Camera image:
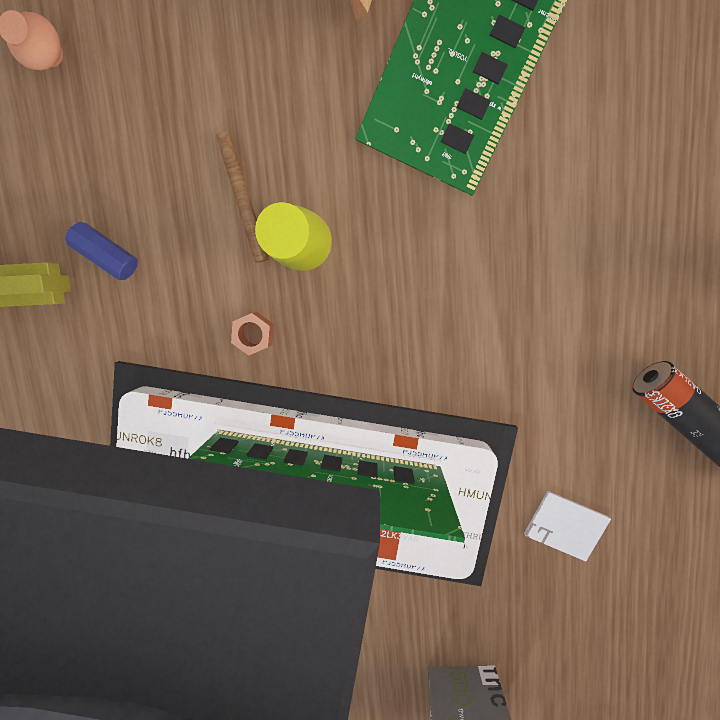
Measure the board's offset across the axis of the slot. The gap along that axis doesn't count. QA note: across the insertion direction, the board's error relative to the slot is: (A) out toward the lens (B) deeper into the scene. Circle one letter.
A
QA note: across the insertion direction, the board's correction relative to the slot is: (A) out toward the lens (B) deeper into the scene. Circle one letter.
B
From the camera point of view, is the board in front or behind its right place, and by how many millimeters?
In front, 1.9 mm
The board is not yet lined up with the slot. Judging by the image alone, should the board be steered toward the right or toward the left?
Toward the left
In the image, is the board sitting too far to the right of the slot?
Yes
